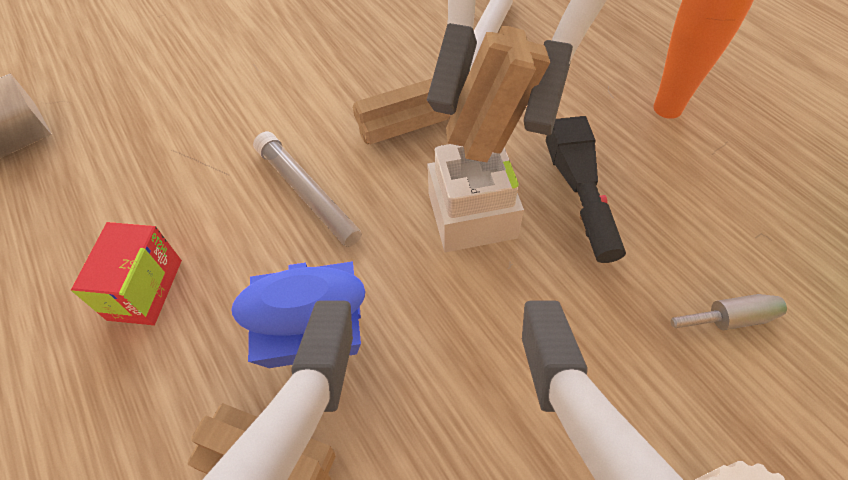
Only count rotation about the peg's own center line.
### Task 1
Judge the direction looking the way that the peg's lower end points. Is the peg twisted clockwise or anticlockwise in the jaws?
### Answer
anticlockwise
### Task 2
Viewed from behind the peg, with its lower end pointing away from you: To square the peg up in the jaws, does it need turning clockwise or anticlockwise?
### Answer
clockwise
